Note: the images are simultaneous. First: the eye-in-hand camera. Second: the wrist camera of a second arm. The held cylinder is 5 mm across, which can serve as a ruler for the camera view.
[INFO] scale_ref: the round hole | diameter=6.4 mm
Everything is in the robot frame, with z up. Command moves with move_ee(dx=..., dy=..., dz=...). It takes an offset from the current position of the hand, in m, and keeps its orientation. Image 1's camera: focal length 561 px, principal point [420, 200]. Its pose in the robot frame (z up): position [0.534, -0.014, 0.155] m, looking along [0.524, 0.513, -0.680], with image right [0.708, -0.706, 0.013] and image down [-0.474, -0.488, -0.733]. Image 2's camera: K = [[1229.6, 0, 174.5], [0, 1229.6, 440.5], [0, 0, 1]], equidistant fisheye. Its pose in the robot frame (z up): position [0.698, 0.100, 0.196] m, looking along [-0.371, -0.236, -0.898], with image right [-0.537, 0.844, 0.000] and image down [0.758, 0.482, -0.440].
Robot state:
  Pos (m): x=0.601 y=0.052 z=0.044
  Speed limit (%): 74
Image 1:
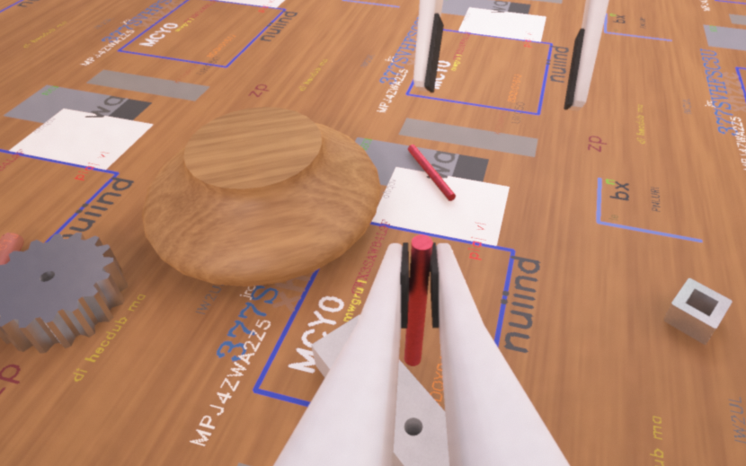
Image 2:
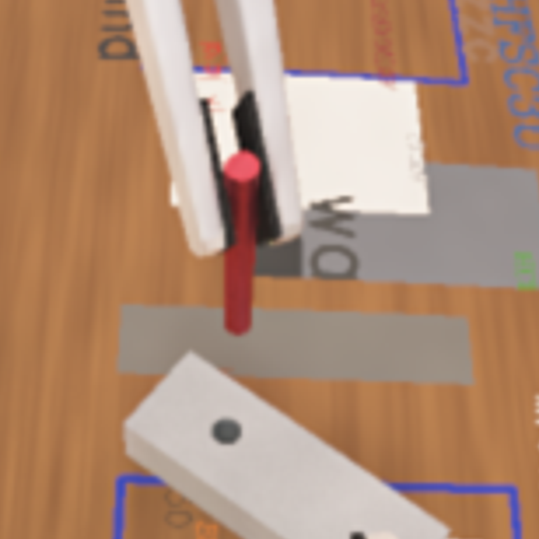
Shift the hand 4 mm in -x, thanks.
move_ee(dx=-0.004, dy=0.000, dz=0.000)
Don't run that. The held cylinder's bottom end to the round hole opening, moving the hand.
move_ee(dx=0.000, dy=0.000, dz=-0.043)
